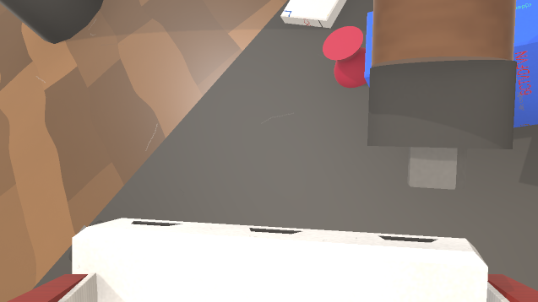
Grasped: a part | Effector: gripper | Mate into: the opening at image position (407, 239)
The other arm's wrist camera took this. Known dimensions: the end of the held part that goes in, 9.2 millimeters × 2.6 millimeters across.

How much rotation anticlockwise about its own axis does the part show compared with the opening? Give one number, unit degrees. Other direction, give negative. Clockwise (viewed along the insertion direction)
-15.8
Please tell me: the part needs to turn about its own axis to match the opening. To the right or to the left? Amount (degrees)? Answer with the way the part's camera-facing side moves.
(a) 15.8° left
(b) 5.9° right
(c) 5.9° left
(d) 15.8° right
d
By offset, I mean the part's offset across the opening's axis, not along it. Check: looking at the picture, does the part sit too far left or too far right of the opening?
Too far right
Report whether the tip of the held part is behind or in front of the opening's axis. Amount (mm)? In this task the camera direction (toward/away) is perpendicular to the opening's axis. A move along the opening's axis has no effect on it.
14.7 mm in front
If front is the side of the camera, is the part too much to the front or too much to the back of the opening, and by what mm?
Too much to the front, 14.7 mm.
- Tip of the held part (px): [433, 187]
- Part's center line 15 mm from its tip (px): [437, 91]
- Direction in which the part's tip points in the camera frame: [-0.02, 1.00, 0.06]
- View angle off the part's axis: 85.6°
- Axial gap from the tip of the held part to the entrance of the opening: 11.1 mm
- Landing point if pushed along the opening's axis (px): [430, 257]
